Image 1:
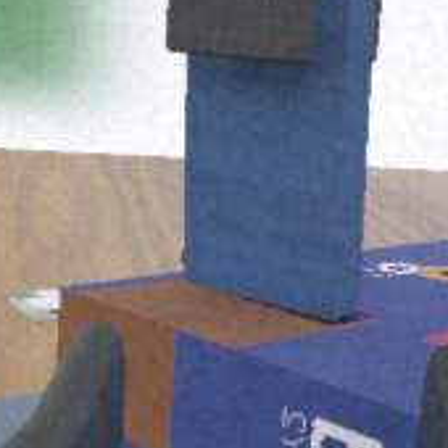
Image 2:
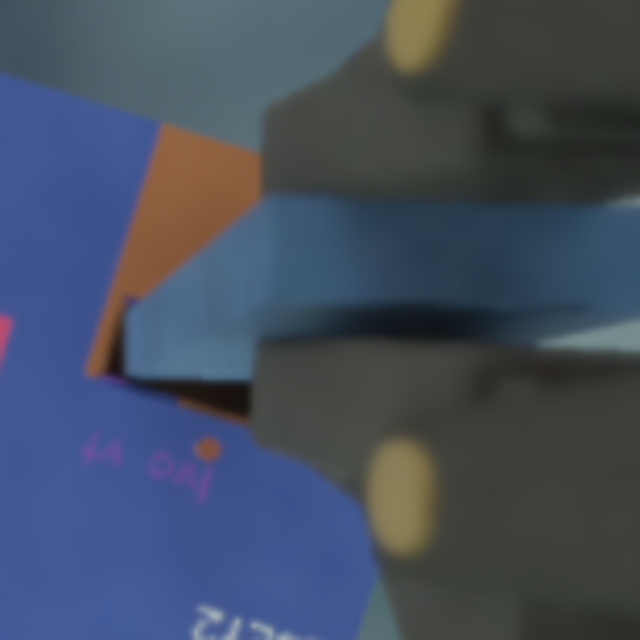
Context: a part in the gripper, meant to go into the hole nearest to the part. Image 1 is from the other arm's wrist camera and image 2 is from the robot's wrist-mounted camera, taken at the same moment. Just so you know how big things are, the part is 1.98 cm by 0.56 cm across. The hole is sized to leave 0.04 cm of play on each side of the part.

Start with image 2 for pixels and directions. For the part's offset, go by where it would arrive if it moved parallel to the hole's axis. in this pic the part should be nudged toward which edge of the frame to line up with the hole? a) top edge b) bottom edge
b

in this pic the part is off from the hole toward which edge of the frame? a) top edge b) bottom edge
a

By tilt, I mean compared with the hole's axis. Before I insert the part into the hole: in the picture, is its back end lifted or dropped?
Lifted

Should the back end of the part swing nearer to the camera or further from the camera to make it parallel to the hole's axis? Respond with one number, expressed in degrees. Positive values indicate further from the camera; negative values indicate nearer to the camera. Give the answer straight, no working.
4

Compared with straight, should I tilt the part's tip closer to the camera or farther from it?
Closer to the camera.

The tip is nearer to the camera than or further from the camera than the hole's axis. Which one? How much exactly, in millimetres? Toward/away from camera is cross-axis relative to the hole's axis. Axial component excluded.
0 mm

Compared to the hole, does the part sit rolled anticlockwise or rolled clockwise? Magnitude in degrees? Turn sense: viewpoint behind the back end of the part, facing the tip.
15° anticlockwise

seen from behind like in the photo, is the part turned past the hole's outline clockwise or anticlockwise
anticlockwise
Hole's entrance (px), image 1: [285, 300]
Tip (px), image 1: [270, 293]
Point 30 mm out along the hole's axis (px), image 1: [304, 36]
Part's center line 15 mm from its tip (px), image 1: [274, 166]
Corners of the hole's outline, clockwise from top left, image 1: [206, 284], [246, 279], [370, 316], [330, 324]
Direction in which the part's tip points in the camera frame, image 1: [-0.05, 0.94, 0.33]
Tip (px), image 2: [243, 347]
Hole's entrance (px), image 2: [230, 375]
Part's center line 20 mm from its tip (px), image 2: [330, 310]
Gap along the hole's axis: 1 mm
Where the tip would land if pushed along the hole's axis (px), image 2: [239, 347]
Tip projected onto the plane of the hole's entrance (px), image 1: [269, 302]

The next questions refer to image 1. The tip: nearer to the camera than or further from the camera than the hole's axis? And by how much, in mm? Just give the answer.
2 mm nearer
